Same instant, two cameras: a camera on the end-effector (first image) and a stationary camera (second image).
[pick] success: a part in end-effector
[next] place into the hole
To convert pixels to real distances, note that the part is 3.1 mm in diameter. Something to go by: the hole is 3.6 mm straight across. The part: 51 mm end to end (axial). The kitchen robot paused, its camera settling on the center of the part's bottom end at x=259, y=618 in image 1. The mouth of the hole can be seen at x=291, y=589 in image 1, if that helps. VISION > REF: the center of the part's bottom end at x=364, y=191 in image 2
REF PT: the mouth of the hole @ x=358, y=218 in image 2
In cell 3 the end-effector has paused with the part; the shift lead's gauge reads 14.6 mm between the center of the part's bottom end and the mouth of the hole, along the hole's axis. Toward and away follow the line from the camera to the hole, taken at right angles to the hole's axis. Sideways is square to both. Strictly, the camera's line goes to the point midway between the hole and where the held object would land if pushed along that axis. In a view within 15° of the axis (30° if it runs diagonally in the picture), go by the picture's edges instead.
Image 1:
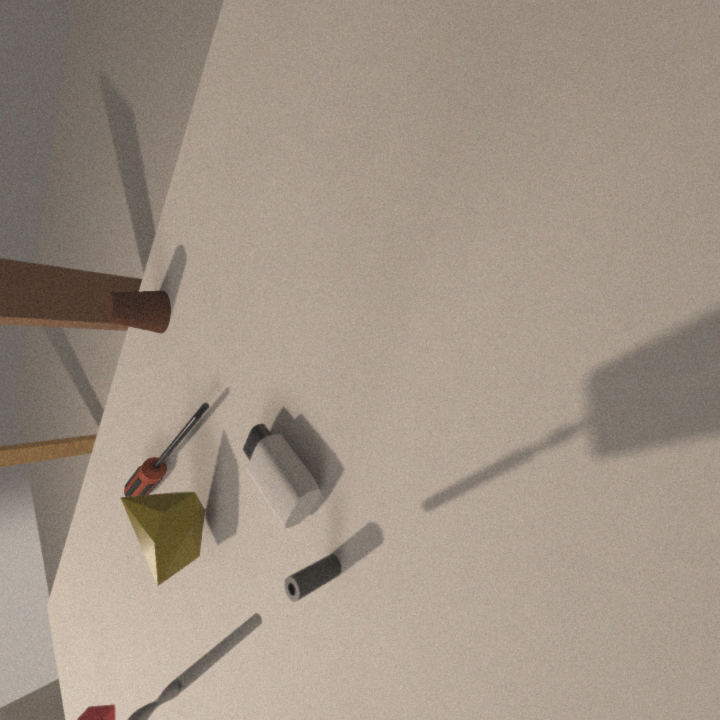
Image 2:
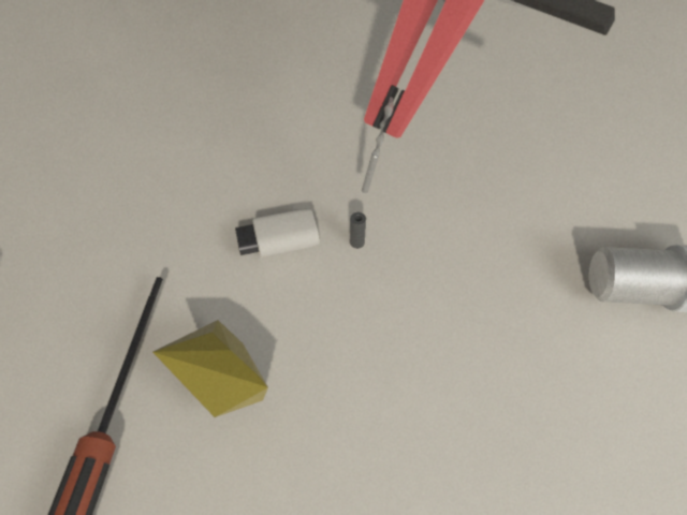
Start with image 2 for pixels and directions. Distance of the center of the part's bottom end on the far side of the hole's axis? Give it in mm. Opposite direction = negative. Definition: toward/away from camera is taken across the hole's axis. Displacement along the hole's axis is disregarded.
+3.5
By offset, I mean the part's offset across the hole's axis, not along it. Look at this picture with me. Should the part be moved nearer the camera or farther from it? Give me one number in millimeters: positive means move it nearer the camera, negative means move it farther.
+3.5 mm
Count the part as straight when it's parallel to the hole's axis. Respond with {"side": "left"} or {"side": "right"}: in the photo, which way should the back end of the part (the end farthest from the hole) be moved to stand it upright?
{"side": "left"}
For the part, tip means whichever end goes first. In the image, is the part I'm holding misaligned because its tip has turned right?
No
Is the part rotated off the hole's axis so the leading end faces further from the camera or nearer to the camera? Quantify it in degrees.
1° further
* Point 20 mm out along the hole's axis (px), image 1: x=233, y=622
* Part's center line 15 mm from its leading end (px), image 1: x=209, y=659
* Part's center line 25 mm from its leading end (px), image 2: x=376, y=150
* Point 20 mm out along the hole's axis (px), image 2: x=359, y=188
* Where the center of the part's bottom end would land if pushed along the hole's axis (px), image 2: x=363, y=212
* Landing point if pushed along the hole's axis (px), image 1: x=300, y=593
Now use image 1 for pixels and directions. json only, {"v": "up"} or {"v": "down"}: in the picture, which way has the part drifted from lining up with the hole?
{"v": "down"}
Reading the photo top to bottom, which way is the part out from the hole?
Toward the bottom
